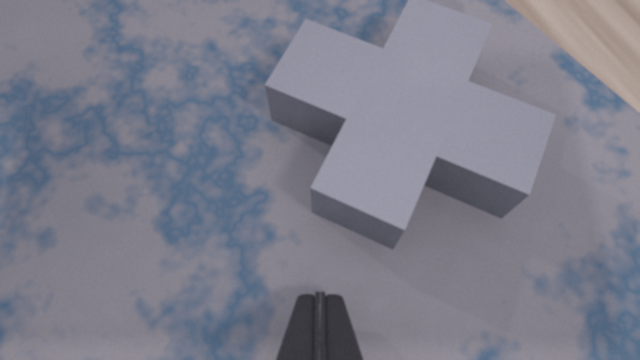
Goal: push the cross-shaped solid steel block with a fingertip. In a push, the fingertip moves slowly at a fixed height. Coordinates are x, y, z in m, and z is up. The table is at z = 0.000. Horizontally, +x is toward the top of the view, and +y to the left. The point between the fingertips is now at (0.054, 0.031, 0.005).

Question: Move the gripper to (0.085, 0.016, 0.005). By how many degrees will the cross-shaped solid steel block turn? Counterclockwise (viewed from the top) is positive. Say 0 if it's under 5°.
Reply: 0

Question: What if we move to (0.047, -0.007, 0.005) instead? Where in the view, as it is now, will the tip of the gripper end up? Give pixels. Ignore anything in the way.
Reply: (466, 335)

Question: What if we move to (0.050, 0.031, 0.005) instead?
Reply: (320, 324)

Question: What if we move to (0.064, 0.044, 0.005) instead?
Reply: (269, 269)
